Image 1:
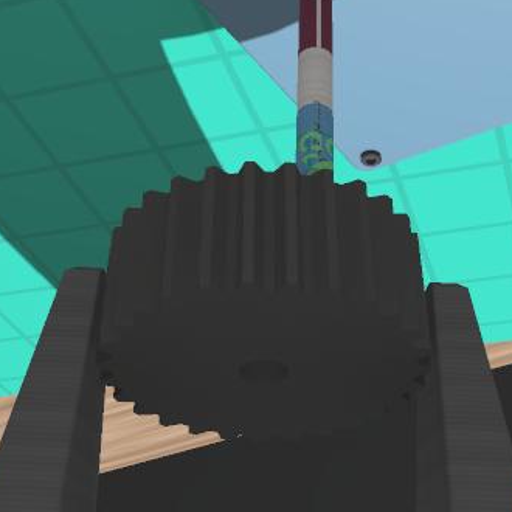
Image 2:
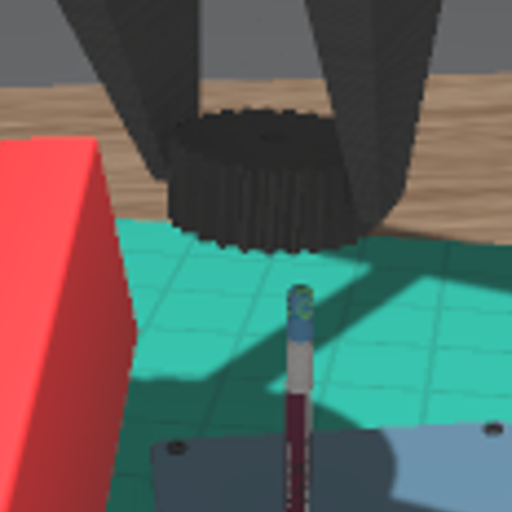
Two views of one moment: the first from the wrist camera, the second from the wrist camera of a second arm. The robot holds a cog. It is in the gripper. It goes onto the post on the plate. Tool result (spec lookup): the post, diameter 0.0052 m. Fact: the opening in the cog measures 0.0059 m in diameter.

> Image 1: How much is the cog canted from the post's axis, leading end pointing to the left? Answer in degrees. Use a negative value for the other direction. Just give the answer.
2
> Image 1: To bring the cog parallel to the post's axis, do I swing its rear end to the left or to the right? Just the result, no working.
left
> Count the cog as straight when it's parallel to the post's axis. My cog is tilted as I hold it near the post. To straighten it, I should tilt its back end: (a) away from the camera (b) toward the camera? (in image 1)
a
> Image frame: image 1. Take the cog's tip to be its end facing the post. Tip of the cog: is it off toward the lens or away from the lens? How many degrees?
Away from the lens, 2°
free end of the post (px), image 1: [314, 174]
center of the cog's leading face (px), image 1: [264, 257]
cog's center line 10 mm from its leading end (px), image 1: [264, 328]
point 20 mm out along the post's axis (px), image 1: [313, 306]
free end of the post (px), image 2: [300, 287]
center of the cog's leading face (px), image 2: [272, 217]
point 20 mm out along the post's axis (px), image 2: [302, 189]
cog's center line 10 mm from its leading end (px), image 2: [275, 167]
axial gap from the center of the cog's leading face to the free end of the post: 13.3 mm
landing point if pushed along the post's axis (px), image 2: [271, 281]
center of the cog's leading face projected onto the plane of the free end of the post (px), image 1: [268, 173]
